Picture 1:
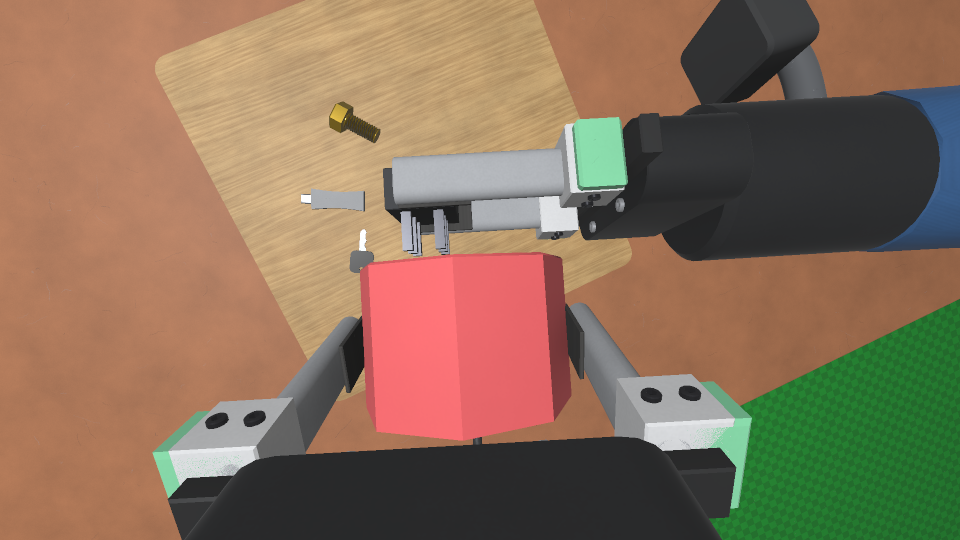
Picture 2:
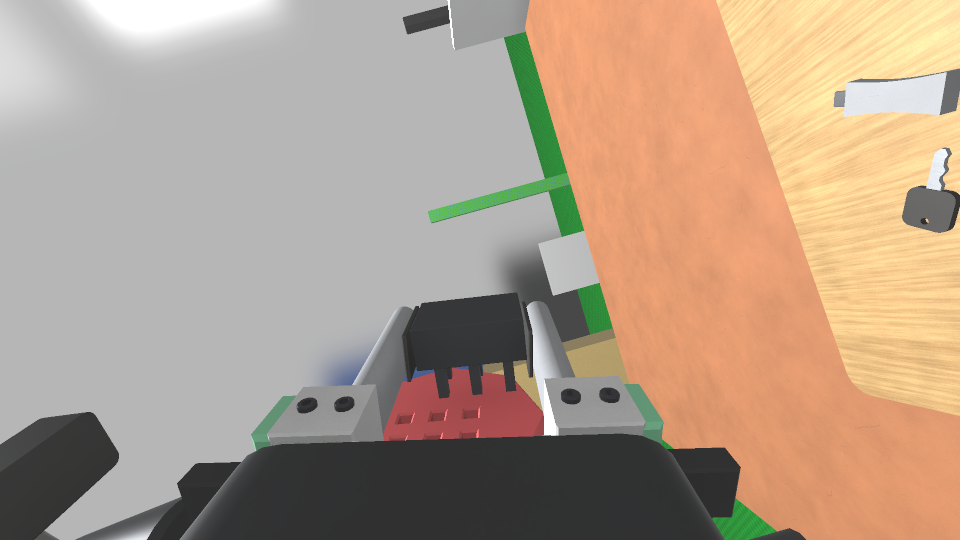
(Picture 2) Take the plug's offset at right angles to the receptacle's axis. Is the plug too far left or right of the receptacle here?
right
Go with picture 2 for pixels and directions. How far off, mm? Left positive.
-17.5 mm
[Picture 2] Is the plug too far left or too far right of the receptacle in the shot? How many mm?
Right, 17.5 mm
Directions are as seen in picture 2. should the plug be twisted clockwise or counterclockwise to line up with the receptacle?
clockwise
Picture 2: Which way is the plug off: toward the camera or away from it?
Away from the camera, 12.6 mm.
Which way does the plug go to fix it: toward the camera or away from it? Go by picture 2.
Toward the camera, 12.6 mm.
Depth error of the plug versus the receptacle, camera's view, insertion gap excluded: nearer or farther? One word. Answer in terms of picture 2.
farther
